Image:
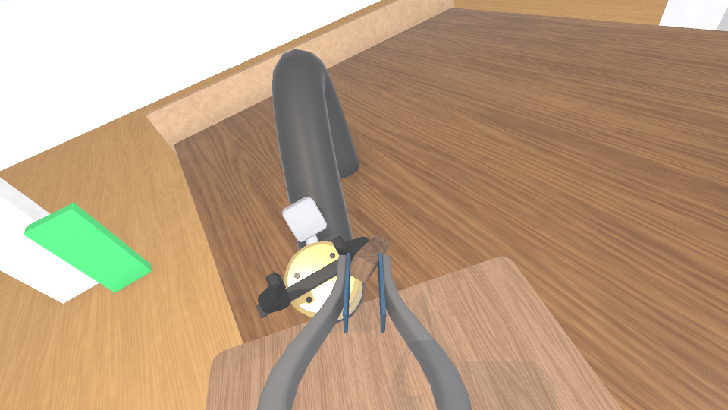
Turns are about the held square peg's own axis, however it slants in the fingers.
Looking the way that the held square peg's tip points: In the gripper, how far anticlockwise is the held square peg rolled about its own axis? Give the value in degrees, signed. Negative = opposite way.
-24.5
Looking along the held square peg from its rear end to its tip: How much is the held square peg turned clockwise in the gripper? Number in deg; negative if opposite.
24.5
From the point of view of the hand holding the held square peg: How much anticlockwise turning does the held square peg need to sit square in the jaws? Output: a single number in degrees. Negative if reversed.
24.5
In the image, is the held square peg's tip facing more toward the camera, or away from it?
Away
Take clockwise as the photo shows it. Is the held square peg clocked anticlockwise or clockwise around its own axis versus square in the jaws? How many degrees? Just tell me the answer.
Clockwise, 24.5°
